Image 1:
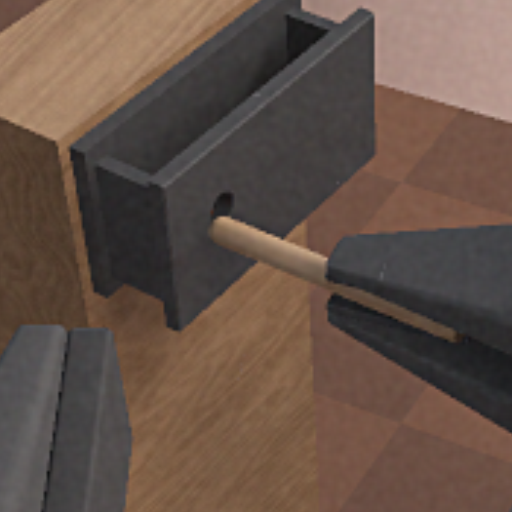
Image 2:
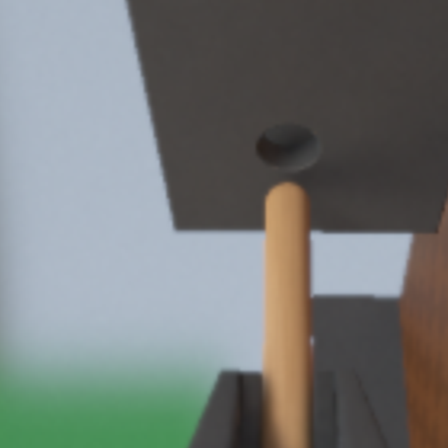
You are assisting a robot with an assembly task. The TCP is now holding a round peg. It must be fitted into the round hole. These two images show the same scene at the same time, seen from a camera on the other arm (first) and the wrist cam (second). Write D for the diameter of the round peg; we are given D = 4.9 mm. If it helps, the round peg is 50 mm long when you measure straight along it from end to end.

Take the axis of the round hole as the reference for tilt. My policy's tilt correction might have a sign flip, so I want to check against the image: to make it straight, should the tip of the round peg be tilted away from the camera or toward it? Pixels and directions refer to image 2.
The tip should be tilted toward the camera.

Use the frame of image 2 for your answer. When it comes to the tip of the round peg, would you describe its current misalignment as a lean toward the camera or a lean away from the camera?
Away

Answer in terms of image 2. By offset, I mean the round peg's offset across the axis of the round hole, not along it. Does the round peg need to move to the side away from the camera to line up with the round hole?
No

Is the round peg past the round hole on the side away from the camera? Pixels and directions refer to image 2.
Yes
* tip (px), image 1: (212, 226)
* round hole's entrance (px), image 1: (222, 209)
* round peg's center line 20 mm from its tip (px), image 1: (309, 266)
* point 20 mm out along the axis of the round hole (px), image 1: (316, 250)
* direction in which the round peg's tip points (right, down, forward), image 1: [-0.85, -0.39, 0.35]
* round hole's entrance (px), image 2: (288, 148)
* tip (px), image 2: (288, 189)
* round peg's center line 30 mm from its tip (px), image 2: (288, 437)
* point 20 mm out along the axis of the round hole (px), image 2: (287, 312)
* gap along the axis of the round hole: 1 mm
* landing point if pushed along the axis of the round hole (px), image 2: (288, 179)
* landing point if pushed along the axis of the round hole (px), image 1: (205, 223)
